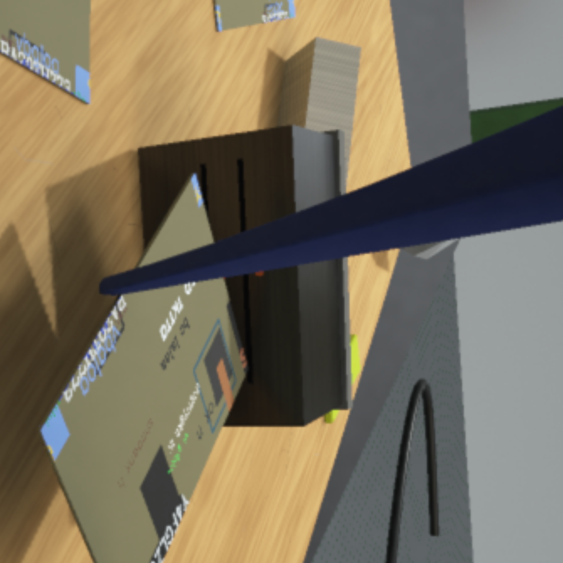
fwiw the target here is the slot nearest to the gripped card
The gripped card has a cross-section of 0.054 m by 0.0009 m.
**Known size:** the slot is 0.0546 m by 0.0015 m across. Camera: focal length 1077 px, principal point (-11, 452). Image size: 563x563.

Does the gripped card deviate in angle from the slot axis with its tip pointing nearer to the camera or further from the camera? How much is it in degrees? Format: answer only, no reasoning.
3° nearer
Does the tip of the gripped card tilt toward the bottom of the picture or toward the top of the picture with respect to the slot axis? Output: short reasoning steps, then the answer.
Tip at (221, 276)
50 mm back along its center line: (150, 415)
If it were straight, that would be at (134, 287)
The difference has a component of 131.8 px toward the bottom of the picture
At about 5.05 px/mm, that's 131.8 / 5.05 = 26.1 mm
Its tail end leans asin(26.1 / 50) = 31° that way, so its tip points toward the top of the picture
Answer: up
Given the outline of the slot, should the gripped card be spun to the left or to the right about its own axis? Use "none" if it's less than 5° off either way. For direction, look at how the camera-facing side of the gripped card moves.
none
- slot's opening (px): (245, 272)
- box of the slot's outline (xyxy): [237, 161, 253, 380]
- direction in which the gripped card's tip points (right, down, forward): [0.42, -0.67, 0.61]
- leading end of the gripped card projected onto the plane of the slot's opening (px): (244, 273)
